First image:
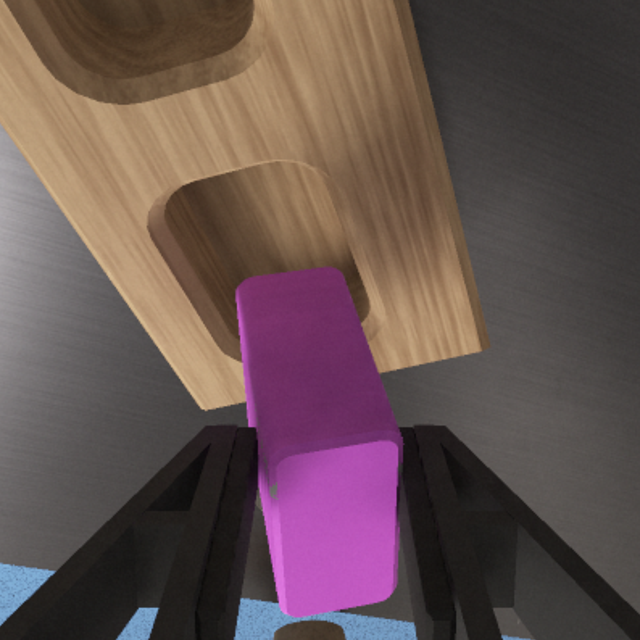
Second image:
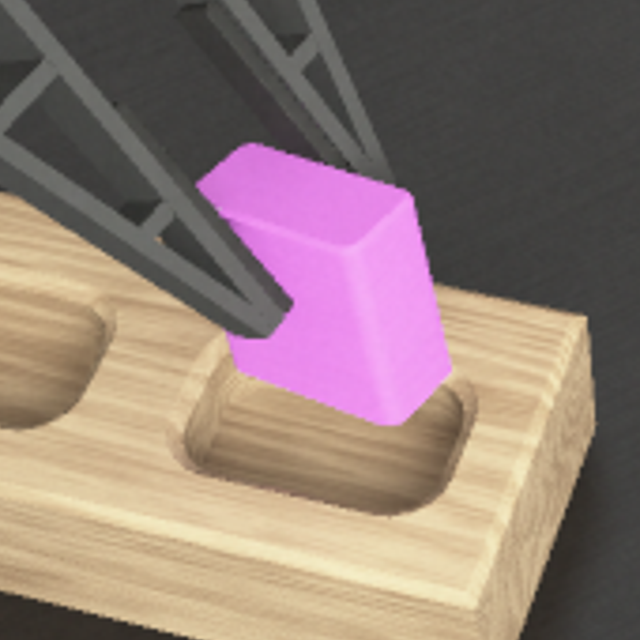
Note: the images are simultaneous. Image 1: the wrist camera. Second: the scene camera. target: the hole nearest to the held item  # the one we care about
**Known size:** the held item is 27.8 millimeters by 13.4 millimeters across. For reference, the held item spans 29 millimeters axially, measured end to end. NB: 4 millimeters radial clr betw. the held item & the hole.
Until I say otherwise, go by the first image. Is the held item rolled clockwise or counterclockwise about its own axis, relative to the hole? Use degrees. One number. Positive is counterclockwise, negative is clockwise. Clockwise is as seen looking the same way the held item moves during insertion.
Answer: -16
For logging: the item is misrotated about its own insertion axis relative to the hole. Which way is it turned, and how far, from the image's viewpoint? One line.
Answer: clockwise 16 degrees
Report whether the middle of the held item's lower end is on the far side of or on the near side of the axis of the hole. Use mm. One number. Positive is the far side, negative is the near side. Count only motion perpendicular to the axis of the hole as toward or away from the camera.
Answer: 3.6
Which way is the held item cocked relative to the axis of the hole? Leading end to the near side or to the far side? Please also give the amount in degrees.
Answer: far side, 11 degrees
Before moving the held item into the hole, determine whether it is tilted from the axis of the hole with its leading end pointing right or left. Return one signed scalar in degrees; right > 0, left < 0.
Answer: -8
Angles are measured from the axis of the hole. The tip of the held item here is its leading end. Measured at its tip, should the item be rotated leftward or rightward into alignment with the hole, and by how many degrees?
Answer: Rightward, 8°
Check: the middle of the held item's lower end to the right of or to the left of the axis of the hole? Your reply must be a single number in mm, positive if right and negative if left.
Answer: 2.1
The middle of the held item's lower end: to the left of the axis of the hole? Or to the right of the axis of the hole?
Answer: right
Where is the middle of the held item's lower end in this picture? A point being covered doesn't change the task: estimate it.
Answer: (293, 354)
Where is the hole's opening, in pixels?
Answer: (274, 275)
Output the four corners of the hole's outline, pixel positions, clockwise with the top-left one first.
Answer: (146, 203), (313, 161), (380, 335), (243, 366)
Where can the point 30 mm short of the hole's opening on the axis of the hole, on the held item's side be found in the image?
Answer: (280, 475)
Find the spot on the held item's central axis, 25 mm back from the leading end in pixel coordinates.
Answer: (332, 507)
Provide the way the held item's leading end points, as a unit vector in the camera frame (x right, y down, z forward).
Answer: [-0.20, -0.55, 0.81]
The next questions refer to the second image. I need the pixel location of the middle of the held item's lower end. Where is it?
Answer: (343, 369)
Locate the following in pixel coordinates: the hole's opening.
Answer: (321, 416)
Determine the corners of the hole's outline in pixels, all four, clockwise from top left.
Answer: (227, 326), (476, 381), (422, 512), (165, 453)
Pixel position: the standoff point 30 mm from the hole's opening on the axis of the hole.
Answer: (289, 275)
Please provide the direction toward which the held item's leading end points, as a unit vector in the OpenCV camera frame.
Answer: [0.13, 0.78, 0.61]
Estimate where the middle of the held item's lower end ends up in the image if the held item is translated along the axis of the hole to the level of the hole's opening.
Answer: (353, 417)
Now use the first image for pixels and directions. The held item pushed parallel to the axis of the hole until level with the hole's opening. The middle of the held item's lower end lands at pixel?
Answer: (290, 292)
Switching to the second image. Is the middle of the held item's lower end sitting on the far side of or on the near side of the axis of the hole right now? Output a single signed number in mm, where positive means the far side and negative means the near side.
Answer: -1.2
